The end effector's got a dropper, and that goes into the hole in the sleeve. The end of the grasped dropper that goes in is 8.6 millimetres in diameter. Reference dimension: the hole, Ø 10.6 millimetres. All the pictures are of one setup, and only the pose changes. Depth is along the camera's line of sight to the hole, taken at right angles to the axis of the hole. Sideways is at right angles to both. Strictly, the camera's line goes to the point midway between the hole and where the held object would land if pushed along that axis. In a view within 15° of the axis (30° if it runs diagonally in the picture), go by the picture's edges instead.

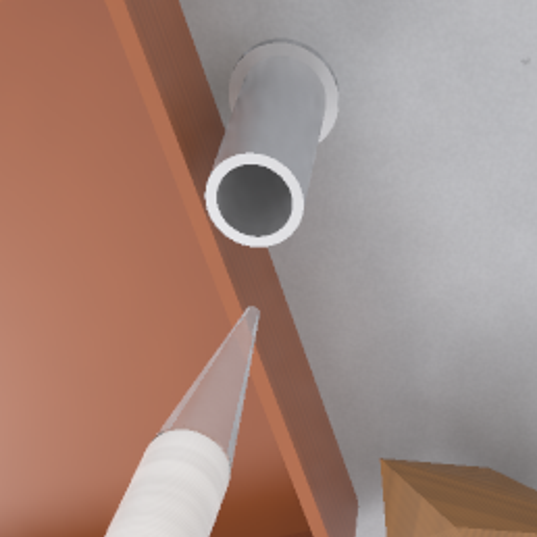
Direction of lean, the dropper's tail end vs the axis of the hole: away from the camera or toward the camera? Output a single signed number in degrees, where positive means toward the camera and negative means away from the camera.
3

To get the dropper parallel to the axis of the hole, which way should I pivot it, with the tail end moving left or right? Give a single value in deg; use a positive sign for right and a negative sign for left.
4

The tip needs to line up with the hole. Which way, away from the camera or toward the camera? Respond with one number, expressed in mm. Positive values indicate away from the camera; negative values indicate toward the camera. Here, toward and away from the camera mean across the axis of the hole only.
-1

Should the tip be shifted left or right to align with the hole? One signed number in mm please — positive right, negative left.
-3

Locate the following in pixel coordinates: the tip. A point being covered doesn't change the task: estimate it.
x=252, y=312

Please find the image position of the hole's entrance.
x=254, y=201

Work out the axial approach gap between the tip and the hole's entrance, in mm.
30 mm

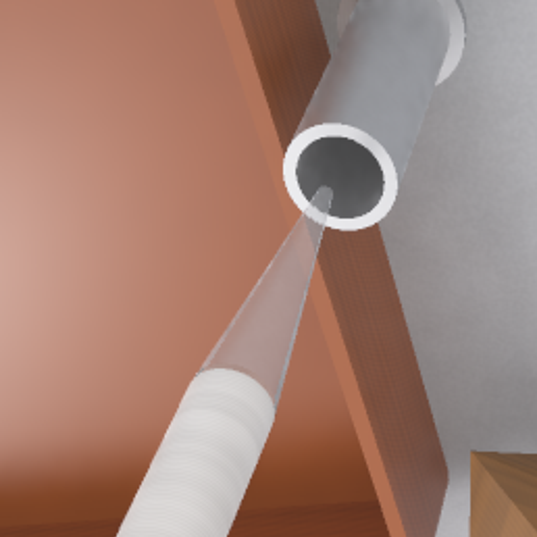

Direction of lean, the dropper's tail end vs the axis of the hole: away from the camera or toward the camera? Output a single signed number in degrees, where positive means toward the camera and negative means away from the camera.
-1

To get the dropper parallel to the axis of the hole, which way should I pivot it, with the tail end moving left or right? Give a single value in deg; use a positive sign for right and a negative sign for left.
1

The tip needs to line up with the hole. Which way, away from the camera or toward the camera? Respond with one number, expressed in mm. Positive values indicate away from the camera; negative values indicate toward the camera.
-1

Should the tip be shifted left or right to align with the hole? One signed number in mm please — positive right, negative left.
1

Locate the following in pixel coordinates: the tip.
x=325, y=192

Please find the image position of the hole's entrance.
x=340, y=178

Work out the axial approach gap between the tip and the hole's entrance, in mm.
2 mm

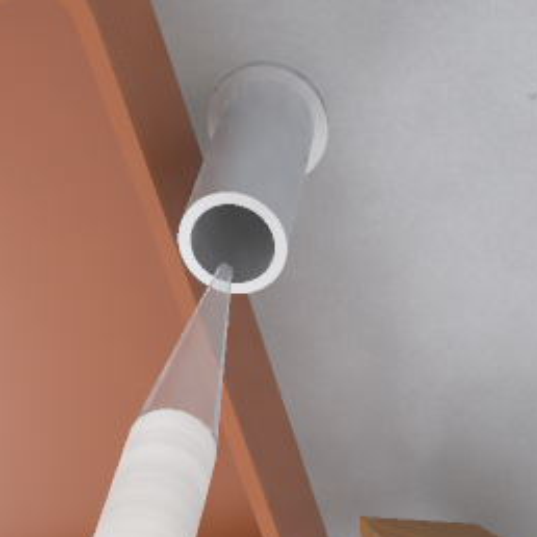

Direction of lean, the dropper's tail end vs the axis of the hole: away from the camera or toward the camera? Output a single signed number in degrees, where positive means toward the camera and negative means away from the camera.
0

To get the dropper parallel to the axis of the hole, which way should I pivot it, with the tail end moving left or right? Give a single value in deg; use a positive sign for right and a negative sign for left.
0

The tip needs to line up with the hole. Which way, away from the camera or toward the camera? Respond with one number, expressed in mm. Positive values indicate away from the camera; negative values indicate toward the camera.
0

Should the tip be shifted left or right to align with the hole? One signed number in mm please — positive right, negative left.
0

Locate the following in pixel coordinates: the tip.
x=225, y=270

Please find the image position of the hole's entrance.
x=232, y=244

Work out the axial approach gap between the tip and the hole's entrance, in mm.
7 mm

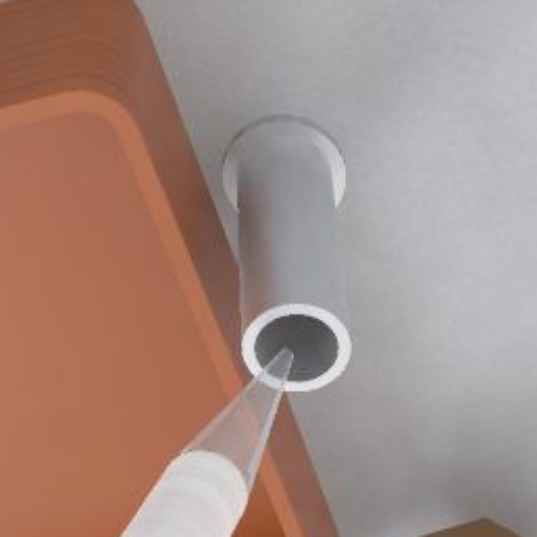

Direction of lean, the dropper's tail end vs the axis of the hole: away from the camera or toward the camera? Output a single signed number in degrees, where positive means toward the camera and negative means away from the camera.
18

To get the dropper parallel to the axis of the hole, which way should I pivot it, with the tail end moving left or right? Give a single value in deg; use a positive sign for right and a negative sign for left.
13

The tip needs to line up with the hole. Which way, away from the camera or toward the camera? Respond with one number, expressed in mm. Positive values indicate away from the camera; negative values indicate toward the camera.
-1

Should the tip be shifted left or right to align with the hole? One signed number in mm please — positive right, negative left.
1

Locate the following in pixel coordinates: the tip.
x=286, y=355

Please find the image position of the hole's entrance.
x=296, y=349

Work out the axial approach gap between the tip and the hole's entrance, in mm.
0 mm

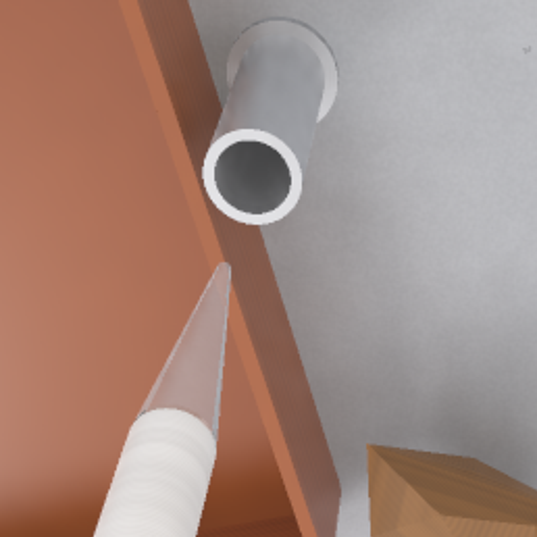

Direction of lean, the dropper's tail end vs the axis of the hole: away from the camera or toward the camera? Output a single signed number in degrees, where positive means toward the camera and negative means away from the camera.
0

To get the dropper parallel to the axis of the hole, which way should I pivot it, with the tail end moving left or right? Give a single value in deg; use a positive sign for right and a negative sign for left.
0

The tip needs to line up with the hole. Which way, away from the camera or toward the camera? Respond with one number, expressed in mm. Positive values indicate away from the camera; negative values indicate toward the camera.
1

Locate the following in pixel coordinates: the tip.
x=224, y=268

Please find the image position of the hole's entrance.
x=252, y=177

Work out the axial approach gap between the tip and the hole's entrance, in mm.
30 mm
